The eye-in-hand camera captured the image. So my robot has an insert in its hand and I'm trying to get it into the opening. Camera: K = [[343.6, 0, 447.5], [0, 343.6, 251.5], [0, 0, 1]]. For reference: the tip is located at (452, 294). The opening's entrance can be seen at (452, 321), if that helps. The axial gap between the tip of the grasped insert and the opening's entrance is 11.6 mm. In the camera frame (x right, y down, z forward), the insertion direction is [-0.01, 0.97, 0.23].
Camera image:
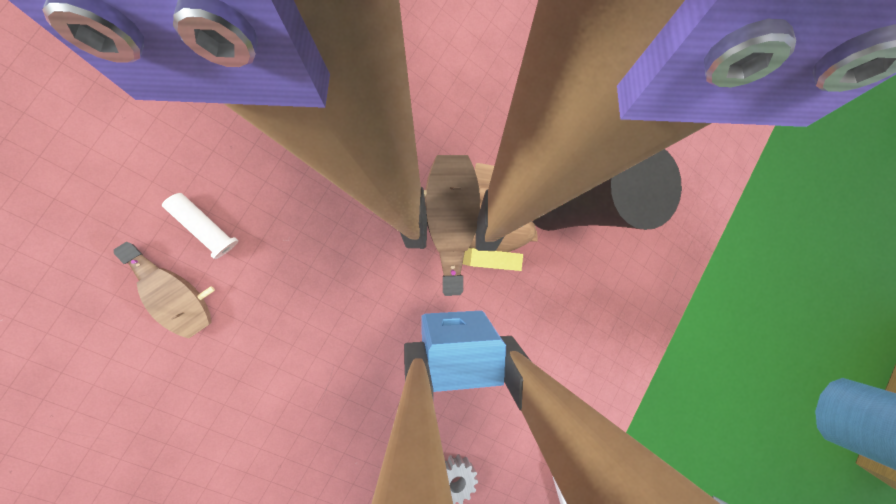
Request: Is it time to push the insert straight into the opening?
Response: Yes. It's lined up and straight, so guide it straight in.
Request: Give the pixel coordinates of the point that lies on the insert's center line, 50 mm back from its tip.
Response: (452, 163)
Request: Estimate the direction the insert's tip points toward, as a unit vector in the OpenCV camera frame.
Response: [0.00, 0.97, 0.23]
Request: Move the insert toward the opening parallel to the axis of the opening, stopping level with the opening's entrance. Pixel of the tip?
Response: (451, 321)
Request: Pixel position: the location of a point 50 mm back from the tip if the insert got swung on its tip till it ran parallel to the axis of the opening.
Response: (453, 163)
